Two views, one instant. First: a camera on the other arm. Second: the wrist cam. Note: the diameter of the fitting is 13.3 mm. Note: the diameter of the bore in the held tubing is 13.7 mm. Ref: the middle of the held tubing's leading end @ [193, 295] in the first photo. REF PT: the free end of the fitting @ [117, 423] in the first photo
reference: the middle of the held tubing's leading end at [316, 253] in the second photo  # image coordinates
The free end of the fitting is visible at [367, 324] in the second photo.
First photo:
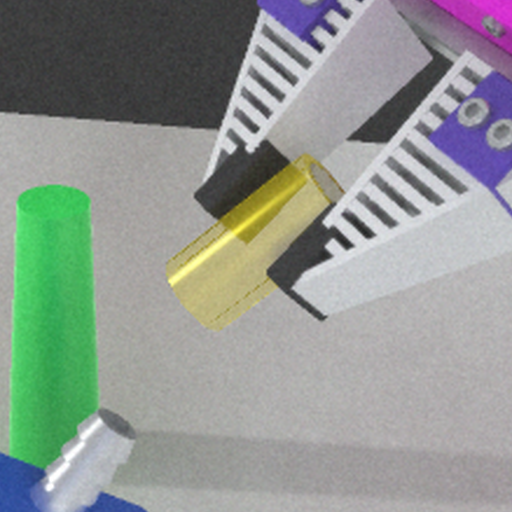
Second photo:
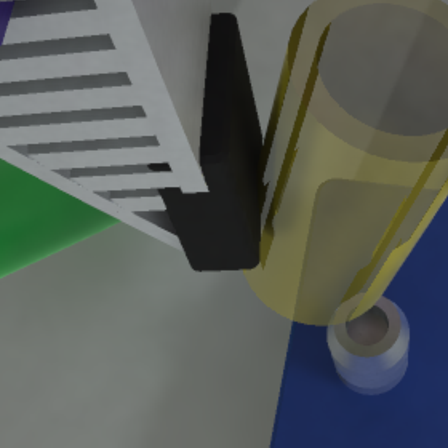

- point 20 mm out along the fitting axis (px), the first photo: [170, 352]
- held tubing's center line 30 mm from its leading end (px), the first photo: [303, 211]
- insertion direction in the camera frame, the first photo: [-0.57, 0.77, 0.28]
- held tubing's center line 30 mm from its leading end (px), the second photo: [377, 113]
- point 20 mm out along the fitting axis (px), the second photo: [362, 285]
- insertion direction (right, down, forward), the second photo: [0.08, 0.44, 0.90]
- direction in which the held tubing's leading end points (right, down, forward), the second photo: [-0.19, 0.51, 0.84]
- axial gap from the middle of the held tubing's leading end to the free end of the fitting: 32.0 mm
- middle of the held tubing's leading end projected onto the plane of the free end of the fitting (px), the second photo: [334, 323]
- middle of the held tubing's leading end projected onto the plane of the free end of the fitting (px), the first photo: [108, 409]
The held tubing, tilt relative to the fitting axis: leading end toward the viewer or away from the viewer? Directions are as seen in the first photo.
away
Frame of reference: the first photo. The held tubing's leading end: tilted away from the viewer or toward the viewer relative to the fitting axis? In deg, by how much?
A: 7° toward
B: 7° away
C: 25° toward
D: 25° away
B
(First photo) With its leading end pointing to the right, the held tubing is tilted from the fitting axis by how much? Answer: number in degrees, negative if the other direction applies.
-15
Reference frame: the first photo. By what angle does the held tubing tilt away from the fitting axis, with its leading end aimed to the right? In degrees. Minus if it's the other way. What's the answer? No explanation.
-15
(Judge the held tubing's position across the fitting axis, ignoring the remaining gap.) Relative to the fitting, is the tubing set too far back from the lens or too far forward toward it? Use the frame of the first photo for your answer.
Too far back from the lens, 3.8 mm.
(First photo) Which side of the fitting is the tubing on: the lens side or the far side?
the far side
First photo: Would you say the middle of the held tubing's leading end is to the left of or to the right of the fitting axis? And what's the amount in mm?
left, 3.4 mm
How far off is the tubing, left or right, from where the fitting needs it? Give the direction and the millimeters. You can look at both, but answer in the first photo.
3.4 mm left
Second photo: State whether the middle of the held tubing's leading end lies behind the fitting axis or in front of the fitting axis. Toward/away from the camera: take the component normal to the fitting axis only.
behind
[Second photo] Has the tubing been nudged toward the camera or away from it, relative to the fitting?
Away from it
